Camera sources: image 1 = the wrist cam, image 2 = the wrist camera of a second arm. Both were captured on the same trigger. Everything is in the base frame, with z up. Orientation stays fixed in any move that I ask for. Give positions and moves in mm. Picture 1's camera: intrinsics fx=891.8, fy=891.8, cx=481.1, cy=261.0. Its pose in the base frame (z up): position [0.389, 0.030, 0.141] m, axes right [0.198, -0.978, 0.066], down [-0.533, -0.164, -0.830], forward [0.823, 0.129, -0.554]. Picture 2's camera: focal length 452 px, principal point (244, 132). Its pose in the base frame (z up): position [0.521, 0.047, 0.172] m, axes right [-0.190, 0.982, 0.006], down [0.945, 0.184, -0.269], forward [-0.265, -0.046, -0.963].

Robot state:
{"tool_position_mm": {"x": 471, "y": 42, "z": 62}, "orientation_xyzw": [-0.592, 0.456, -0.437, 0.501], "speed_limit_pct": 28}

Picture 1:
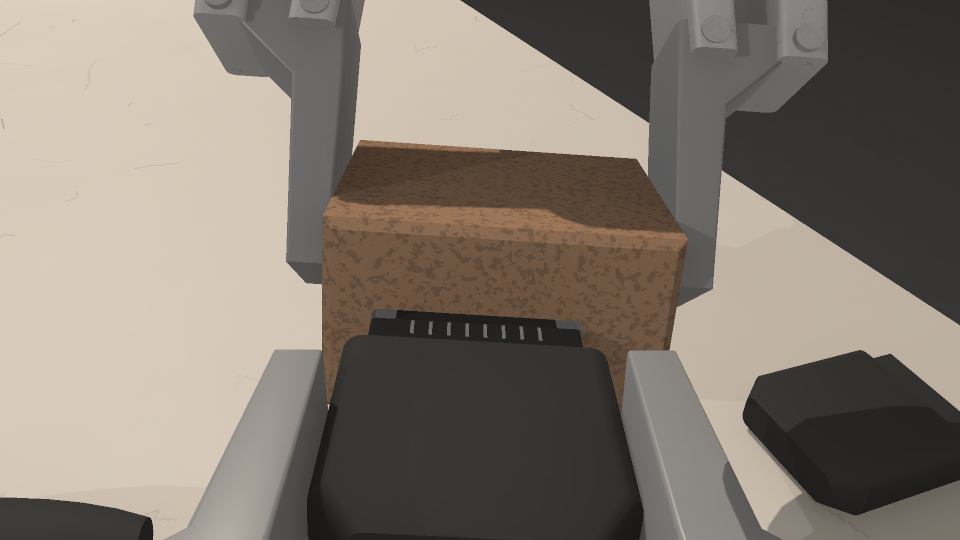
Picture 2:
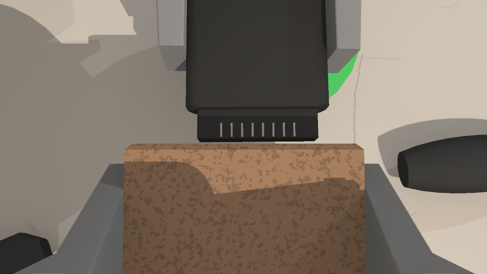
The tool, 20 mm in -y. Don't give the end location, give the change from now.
{"x": 0, "y": -20, "z": 0}
